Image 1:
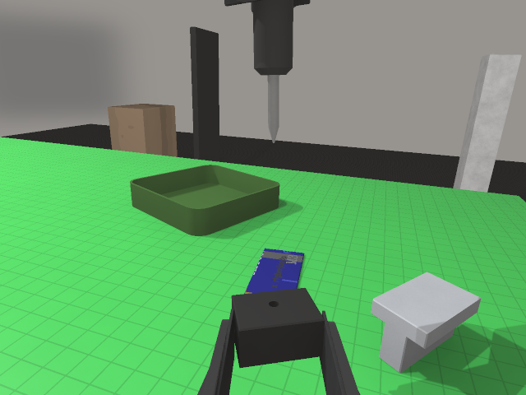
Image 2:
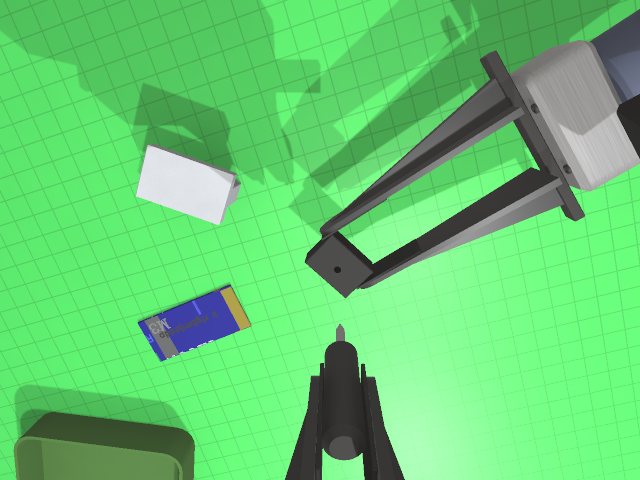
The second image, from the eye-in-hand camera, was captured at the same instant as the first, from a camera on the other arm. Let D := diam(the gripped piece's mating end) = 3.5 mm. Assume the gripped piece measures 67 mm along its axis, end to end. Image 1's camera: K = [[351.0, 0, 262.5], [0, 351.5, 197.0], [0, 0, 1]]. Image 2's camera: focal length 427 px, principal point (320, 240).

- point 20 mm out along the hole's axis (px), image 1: (274, 257)
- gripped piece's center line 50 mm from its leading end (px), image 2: (342, 404)
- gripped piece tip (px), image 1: (273, 142)
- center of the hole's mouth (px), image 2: (337, 269)
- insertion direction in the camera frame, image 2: [0.07, -0.30, 0.95]
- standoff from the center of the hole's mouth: 63 mm
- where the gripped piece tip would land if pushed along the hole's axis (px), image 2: (342, 269)
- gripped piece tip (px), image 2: (340, 324)
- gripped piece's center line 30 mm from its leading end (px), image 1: (273, 43)
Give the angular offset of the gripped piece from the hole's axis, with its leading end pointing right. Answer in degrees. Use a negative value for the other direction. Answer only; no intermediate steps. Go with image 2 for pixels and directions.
-2
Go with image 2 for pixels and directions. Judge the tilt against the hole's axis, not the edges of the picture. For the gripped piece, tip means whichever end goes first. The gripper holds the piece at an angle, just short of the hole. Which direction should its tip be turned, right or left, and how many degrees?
Right, 2 degrees
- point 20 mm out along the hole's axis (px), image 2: (336, 284)
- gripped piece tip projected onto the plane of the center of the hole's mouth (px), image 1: (270, 308)
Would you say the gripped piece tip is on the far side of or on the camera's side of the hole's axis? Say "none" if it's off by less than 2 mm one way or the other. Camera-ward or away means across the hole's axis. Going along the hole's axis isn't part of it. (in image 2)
none
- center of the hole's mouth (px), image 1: (273, 304)
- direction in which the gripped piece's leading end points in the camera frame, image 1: [0.01, 0.95, 0.32]
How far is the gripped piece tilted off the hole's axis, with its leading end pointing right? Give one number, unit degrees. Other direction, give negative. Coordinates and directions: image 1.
1
